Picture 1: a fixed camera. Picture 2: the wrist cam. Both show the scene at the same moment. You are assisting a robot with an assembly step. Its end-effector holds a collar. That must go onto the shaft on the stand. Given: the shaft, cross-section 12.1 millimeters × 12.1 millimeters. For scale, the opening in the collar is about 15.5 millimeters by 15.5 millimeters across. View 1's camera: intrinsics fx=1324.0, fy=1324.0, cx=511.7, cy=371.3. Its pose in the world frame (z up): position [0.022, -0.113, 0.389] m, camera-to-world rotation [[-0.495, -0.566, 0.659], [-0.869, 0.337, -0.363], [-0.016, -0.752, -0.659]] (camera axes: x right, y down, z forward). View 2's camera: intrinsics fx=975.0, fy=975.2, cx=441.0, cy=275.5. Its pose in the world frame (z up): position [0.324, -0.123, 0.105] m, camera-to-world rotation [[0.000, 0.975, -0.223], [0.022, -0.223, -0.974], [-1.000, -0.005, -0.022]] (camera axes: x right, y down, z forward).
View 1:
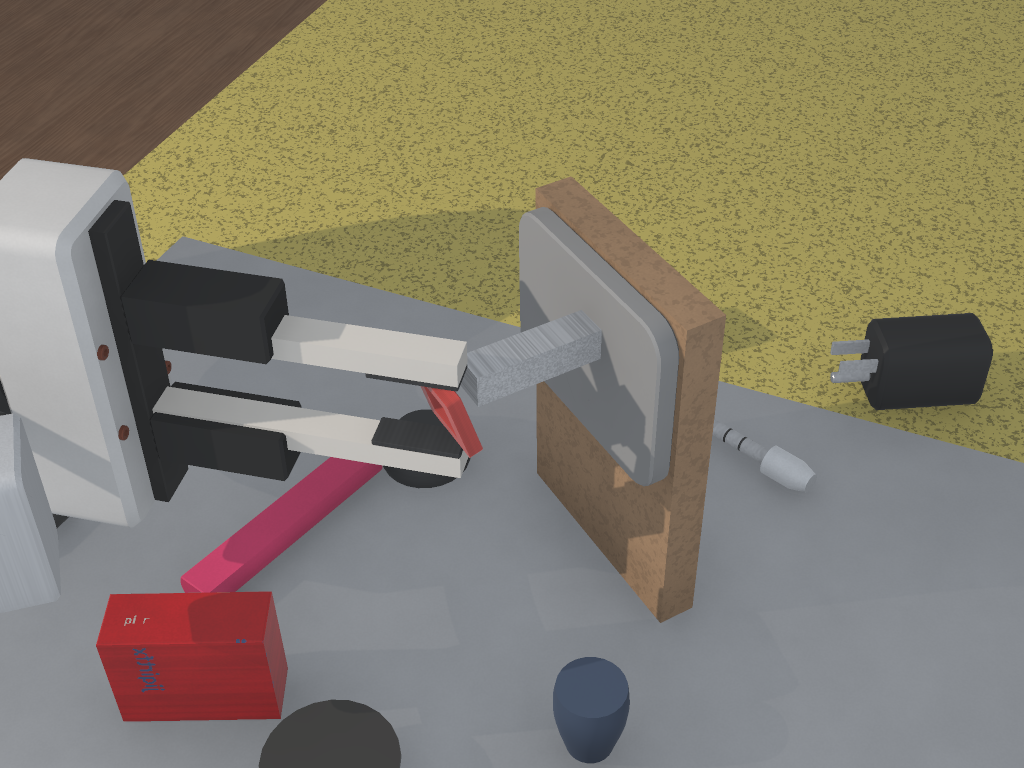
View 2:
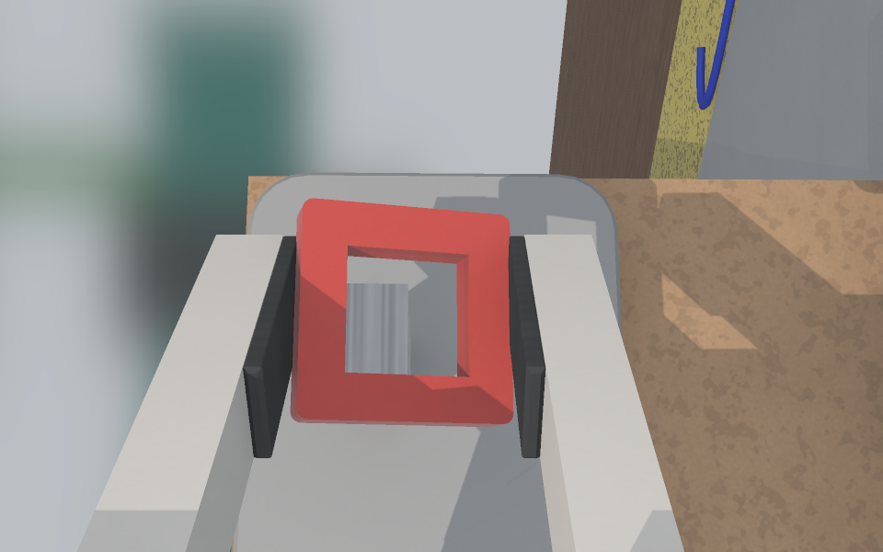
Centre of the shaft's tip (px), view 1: (468, 381)
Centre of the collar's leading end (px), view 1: (452, 400)
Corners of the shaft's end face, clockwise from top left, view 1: (458, 356), (476, 378), (478, 407), (460, 384)
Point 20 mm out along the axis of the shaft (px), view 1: (411, 403)
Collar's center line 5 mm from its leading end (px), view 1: (439, 408)
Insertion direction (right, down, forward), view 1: [0.87, -0.34, 0.36]
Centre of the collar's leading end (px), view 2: (398, 318)
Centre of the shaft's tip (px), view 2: (362, 328)
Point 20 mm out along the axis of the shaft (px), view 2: (351, 297)
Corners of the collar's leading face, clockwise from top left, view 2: (296, 209), (496, 226), (499, 427), (289, 422)
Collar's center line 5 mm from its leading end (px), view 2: (408, 311)
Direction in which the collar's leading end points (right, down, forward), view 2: [-0.29, 0.22, 0.93]
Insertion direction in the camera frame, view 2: [-0.02, 0.22, 0.97]
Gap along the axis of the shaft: 5.9 mm
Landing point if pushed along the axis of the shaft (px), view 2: (399, 327)
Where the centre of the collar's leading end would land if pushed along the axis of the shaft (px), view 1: (469, 393)
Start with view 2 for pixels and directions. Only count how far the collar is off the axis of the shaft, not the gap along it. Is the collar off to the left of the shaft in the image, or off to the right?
It's off to the right.
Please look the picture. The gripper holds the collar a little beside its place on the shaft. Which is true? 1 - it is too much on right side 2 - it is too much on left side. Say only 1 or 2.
1
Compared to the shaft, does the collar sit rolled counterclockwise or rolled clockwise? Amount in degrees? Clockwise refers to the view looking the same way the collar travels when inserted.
0°
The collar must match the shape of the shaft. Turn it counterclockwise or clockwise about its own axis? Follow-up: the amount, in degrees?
0°
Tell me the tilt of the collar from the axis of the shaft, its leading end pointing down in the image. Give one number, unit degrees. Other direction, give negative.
0
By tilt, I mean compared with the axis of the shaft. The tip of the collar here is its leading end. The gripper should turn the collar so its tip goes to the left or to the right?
So the tip goes to the right.
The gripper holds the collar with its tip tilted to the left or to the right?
The tip is tilted to the left.
